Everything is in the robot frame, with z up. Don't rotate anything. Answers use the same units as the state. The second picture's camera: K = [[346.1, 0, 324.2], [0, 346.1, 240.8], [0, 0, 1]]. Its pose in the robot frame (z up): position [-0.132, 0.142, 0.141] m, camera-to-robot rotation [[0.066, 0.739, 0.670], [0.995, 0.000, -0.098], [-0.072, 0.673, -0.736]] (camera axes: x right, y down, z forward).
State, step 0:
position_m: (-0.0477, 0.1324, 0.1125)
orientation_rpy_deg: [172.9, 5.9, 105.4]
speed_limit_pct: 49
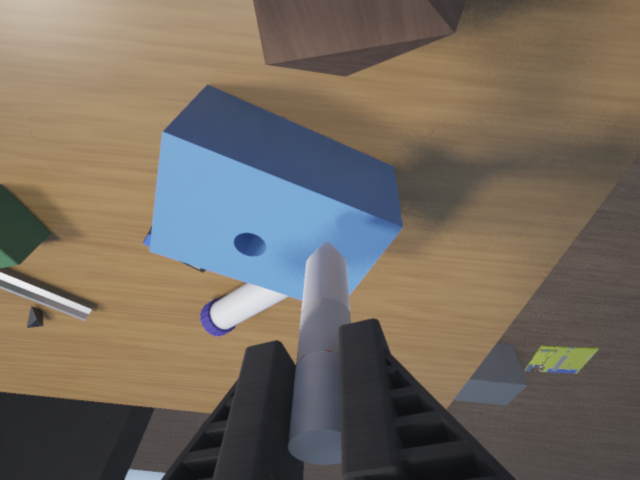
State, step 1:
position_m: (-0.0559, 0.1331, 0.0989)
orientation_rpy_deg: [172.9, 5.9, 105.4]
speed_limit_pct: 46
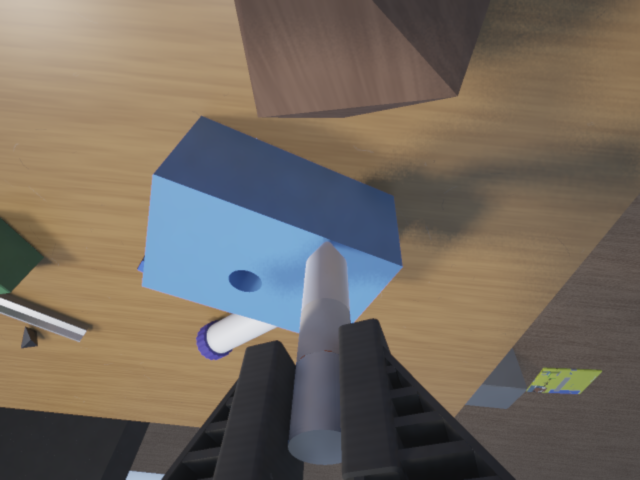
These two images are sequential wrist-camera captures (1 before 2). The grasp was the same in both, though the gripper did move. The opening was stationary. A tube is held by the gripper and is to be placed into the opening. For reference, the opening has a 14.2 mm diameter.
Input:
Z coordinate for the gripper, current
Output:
0.0989 m
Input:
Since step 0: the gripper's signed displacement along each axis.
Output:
(-0.0082, 0.0007, -0.0136)
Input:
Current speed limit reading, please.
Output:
46%
